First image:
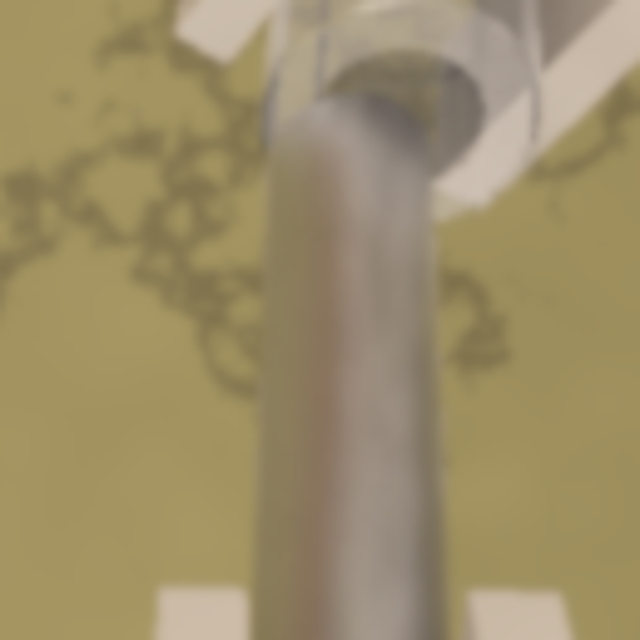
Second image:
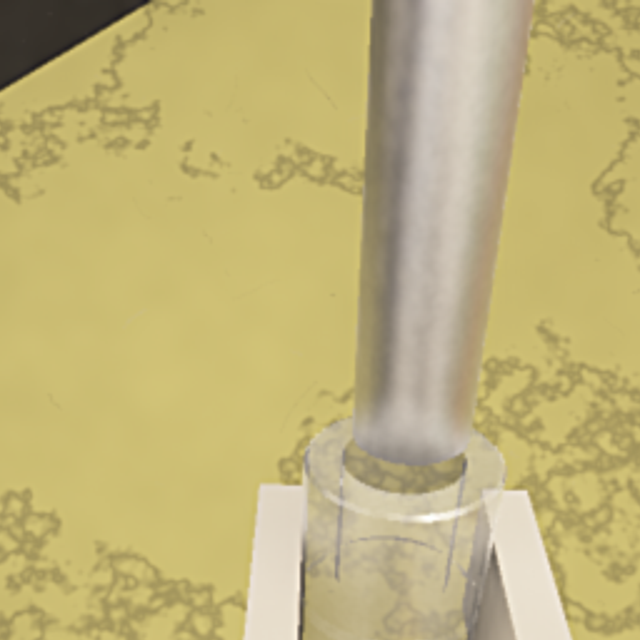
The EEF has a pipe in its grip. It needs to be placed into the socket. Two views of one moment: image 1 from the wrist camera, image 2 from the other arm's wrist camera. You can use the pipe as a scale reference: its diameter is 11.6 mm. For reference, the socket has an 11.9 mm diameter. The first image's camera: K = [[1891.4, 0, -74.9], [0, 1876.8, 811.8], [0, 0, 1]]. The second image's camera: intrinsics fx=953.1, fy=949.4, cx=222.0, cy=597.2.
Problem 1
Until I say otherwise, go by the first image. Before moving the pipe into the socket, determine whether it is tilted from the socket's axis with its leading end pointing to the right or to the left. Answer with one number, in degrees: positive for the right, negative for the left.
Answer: -2
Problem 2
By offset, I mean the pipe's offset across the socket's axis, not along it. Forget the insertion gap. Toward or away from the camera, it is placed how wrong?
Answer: Too far away from the camera
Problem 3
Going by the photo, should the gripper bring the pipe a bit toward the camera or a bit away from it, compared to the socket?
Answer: A bit toward the camera, 3.0 mm.
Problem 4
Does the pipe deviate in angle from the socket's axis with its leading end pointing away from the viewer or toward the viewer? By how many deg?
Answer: away, 1°
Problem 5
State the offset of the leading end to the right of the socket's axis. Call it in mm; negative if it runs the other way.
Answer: -3.3
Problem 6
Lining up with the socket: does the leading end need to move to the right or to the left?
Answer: right
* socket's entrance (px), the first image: (397,122)
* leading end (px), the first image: (348,163)
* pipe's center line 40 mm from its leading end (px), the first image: (349,578)
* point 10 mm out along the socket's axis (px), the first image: (394,215)
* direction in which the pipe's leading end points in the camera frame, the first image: [0.12, -0.82, 0.56]
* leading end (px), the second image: (411,431)
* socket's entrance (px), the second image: (403,458)
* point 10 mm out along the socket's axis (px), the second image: (414,363)
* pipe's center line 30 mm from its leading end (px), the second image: (442,104)
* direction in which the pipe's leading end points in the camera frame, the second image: [0.05, 0.73, 0.68]
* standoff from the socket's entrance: 0.4 mm
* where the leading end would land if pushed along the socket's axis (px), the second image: (410,435)
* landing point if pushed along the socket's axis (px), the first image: (348,159)
